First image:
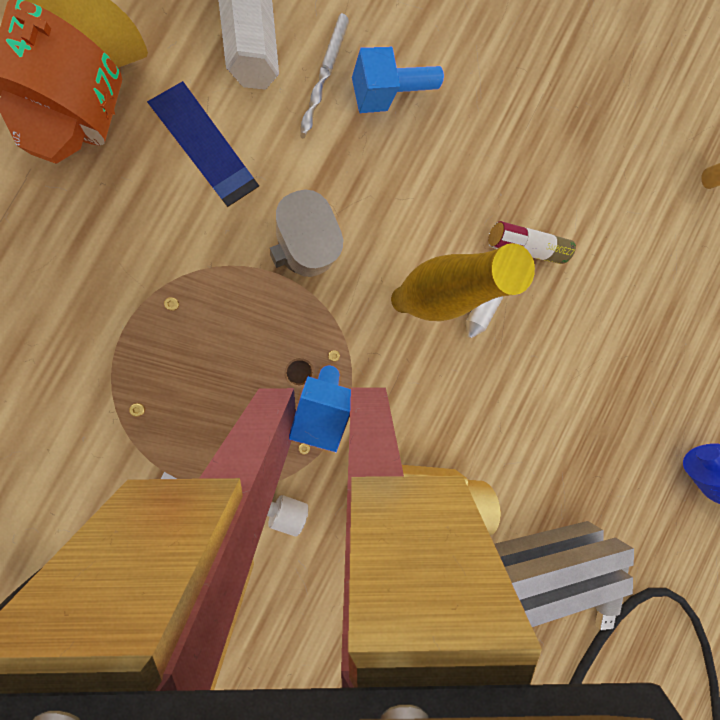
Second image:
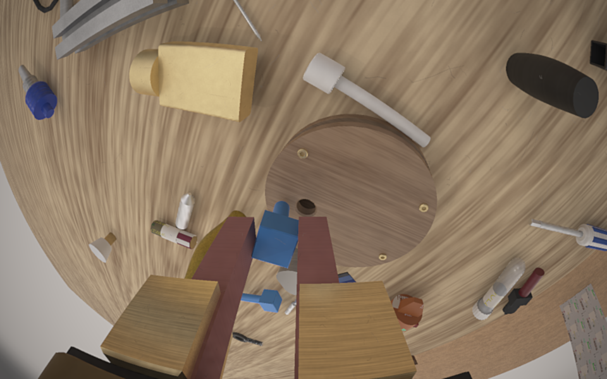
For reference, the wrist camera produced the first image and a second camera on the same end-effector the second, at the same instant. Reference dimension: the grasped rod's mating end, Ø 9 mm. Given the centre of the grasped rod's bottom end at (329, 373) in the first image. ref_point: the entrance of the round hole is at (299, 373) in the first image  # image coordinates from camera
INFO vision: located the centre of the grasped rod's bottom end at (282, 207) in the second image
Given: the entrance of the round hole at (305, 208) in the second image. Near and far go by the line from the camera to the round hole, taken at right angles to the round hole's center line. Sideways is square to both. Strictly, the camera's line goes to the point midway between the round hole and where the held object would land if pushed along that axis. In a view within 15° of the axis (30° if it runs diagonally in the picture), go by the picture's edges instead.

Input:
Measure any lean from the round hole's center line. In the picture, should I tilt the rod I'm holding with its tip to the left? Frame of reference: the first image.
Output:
Yes

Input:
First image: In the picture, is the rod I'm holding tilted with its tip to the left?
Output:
No

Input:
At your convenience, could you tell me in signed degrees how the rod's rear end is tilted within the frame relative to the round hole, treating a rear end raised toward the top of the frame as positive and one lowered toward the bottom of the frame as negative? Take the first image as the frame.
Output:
-16°

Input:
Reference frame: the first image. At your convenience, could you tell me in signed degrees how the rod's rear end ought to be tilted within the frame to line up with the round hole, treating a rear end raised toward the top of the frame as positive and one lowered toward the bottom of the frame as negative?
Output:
+16°

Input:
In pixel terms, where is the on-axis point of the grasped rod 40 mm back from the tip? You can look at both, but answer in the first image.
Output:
(320, 419)

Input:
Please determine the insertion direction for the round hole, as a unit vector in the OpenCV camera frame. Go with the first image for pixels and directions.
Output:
[-0.25, -0.08, 0.96]

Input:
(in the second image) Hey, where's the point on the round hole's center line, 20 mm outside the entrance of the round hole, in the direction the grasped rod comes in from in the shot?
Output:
(296, 231)

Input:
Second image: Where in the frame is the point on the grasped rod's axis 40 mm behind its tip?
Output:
(275, 243)

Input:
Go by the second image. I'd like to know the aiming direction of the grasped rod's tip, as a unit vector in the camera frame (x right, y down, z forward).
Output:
[-0.01, -0.35, 0.94]

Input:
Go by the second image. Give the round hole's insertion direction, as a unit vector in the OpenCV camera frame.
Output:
[0.23, -0.57, 0.79]

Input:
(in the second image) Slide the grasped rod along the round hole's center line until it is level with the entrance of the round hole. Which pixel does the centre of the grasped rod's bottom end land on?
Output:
(283, 204)

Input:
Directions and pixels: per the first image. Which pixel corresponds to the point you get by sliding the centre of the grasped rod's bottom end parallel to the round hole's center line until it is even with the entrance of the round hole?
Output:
(328, 373)
